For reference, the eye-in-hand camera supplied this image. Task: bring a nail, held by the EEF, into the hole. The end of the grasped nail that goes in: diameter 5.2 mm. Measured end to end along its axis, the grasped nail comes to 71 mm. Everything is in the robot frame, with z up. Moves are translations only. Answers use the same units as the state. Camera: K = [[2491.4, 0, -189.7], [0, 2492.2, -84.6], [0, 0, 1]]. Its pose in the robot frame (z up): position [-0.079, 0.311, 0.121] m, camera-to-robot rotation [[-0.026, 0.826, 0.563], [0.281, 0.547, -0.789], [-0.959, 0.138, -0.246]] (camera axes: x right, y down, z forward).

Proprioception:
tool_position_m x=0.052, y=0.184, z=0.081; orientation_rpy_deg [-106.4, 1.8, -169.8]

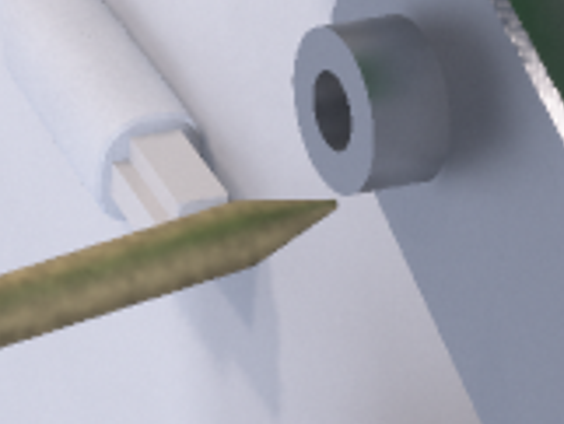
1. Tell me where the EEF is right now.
x=0.052, y=0.184, z=0.081
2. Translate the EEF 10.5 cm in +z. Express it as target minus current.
x=0.000, y=0.000, z=0.105
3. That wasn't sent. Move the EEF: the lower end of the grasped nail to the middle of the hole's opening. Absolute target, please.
x=0.054, y=0.172, z=0.075
